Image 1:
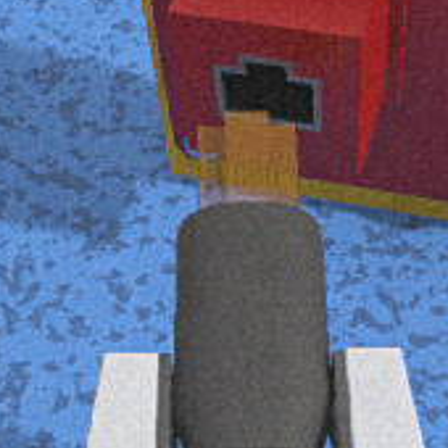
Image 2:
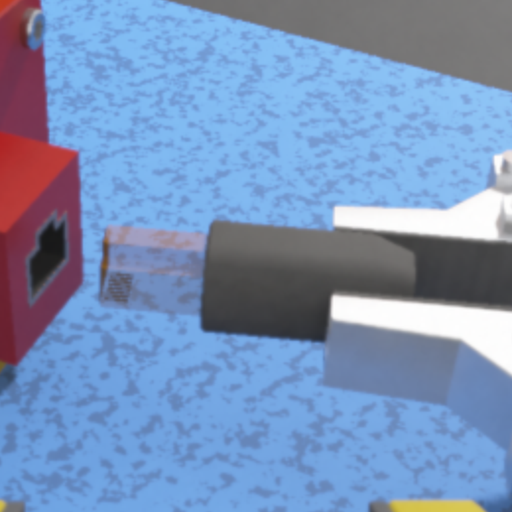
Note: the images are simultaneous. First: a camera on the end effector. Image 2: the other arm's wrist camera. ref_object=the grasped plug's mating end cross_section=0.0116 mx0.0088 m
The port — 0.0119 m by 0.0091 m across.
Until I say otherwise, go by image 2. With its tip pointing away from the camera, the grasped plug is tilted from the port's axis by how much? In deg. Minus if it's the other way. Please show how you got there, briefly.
If it were straight, the grasped plug would be seen about 69° from end-on
It's seen about 83° from end-on
Its tail end leans 83 - 69 = 14° away from the camera, so its tip points toward the camera
=> -14
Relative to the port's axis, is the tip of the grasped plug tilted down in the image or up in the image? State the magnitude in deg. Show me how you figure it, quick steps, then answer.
Tip at (104, 266)
30 mm back along its center line: (306, 284)
If it were straight, that would be at (295, 317)
The difference has a component of 34.7 px up in the image
At about 7.05 px/mm, that's 34.7 / 7.05 = 4.9 mm
Its tail end leans asin(4.9 / 30) = 9° that way, so its tip points down in the image
=> down, 9°
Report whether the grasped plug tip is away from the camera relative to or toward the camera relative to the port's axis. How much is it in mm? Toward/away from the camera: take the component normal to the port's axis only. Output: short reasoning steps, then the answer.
Image 2: tip at (104, 266), port at (48, 259)
Image 1: tip at (247, 143), port at (267, 98)
Let g be the gap along the axis, d the offset away from image 2's camera, and s the offset downward in image 2
s ≈ -1.1 mm
In image 2 it looks 8.3 mm out along the axis: 0.92 g + 0.39 d = 8.3
In image 1 it looks -0.4 mm across the axis (right is positive): 0.94 d - 0.33 s = -0.4
Solving: g = 9.4 mm, d = -0.8 mm
=> toward, 0.8 mm
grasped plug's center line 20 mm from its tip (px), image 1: (250, 274)
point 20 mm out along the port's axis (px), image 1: (223, 216)
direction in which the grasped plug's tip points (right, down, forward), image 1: [-0.01, -0.86, 0.51]
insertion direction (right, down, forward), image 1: [0.27, -0.83, 0.49]
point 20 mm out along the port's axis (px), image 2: (170, 291)
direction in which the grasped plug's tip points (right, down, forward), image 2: [-1.00, -0.10, 0.02]
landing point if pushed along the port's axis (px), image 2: (47, 251)
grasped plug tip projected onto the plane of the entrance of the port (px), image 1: (267, 90)
